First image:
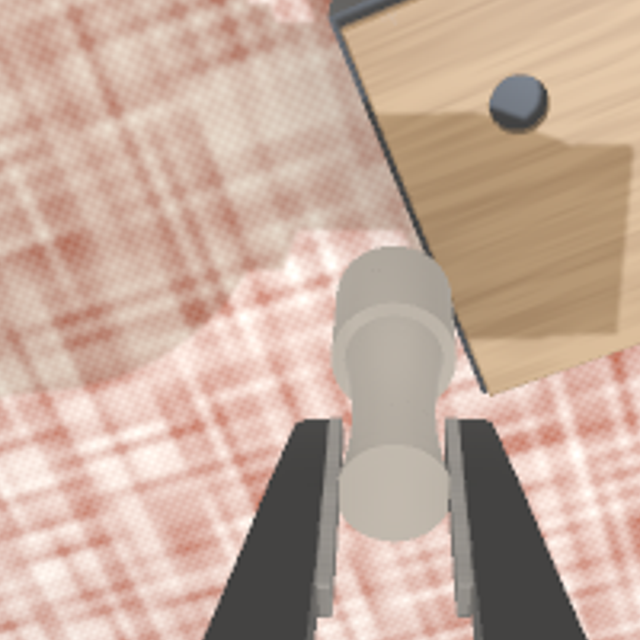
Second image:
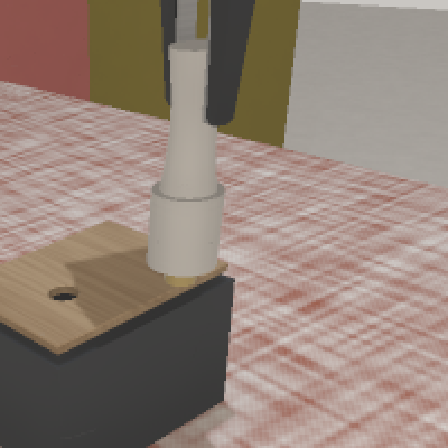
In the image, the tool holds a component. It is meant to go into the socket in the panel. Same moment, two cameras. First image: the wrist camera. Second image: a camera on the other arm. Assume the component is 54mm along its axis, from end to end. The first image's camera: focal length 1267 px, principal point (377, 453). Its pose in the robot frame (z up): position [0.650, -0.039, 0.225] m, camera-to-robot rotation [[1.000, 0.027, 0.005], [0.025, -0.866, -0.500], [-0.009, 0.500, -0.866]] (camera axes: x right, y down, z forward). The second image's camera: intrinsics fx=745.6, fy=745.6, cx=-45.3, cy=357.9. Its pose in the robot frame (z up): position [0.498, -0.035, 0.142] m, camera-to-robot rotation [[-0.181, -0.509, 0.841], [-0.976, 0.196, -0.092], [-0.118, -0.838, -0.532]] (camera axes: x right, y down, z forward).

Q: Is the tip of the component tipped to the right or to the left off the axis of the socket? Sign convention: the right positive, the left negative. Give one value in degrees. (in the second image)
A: -2
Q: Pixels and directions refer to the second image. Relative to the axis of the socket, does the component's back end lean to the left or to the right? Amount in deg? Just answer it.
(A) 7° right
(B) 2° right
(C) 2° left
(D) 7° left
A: B
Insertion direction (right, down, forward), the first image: [0.01, -0.50, 0.87]
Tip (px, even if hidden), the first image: (393, 284)
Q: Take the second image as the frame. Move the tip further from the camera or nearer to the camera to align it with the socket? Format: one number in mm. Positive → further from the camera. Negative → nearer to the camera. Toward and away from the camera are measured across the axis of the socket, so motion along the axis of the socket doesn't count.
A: 7
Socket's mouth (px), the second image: (63, 293)
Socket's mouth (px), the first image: (519, 105)
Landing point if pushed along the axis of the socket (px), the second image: (178, 303)
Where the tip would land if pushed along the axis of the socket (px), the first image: (393, 267)
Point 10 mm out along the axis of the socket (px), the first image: (525, 124)
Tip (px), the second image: (179, 280)
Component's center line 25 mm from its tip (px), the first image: (393, 366)
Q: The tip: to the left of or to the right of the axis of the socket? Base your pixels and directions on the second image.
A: Right
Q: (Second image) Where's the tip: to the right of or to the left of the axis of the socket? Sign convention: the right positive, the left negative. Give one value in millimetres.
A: 29
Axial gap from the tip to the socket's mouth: 7 mm
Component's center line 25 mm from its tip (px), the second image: (188, 182)
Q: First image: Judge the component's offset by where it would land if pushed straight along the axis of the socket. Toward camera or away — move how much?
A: 21 mm toward the camera.
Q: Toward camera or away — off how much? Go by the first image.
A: 21 mm away from the camera.
